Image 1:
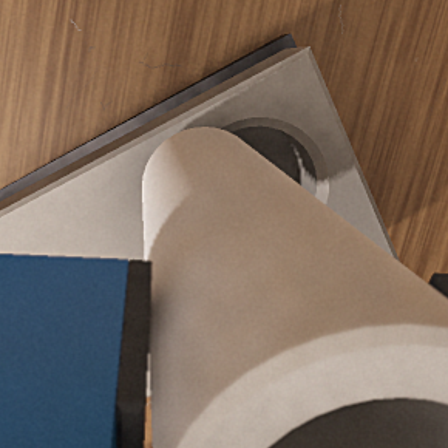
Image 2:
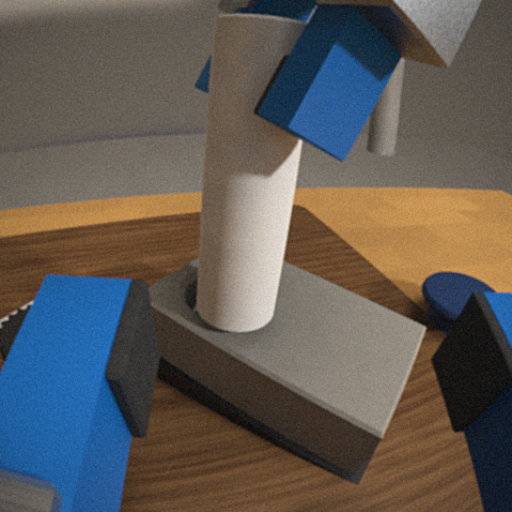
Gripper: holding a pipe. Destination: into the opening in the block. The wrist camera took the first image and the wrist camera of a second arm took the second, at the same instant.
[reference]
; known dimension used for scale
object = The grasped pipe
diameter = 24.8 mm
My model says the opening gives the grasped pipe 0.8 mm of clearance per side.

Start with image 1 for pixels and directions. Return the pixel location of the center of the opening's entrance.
(256, 190)
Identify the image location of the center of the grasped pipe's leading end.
(202, 188)
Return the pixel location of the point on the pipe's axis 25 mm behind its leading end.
(220, 223)
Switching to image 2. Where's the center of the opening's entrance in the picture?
(222, 291)
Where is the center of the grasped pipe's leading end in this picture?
(235, 306)
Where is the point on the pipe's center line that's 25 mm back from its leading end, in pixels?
(243, 236)
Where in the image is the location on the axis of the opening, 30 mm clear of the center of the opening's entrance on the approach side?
(231, 214)
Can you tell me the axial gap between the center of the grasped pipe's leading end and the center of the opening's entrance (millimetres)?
3
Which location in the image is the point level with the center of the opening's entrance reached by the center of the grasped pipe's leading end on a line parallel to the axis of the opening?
(234, 313)
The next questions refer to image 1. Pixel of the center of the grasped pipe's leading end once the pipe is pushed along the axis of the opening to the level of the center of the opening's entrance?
(201, 184)
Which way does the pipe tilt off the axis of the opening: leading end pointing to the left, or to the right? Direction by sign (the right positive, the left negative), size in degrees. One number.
-3
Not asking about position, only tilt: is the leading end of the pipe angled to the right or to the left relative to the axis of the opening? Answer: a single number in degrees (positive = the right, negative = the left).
-3
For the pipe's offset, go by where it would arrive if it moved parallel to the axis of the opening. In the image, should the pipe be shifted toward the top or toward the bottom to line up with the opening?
Toward the bottom
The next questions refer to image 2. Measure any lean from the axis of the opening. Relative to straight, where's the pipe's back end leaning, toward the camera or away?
It's leaning away from the camera.
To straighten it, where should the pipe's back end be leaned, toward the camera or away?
It should be leaned toward the camera.
